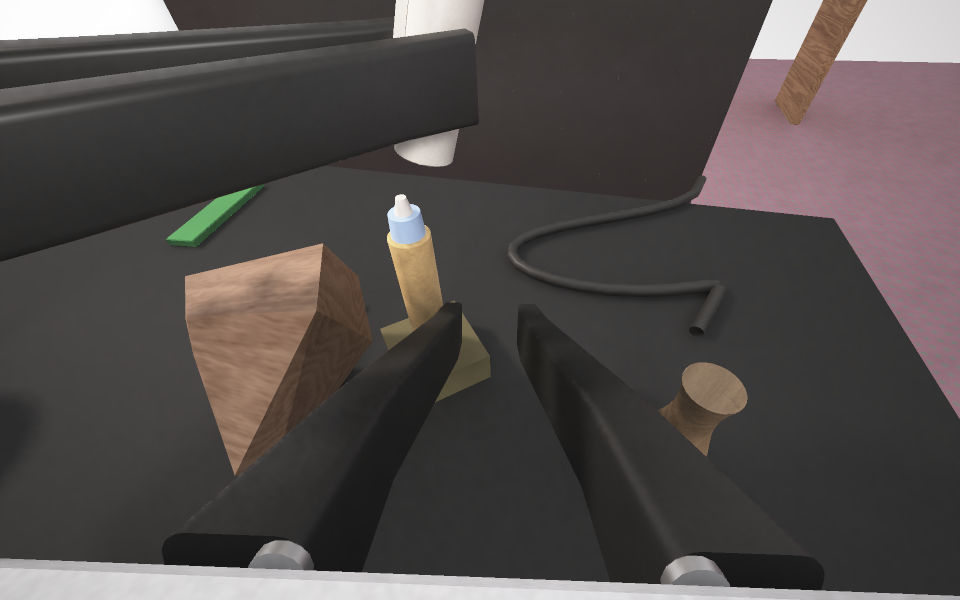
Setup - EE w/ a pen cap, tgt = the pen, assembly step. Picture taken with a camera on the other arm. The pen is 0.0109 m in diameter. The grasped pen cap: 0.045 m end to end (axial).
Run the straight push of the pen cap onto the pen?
No. Tilt the pen cap's rear end 17° to the left and 2° toward the viewer, pivoting on its leading end. Move the pen cap 8.5 mm to the left and 3.8 mm away from the viewer. Then guide it straight on.

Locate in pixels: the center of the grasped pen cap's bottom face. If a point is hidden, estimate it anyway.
(424, 154)

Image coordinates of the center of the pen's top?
(400, 197)

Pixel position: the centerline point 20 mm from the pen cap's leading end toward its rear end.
(436, 67)

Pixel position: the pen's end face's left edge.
(394, 198)

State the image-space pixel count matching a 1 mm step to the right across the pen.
3.5

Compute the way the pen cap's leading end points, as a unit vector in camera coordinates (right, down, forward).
[-0.24, 0.75, 0.62]

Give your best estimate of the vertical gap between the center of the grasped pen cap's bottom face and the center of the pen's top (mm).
13.1

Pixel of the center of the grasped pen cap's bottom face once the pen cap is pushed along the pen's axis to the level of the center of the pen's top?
(431, 199)
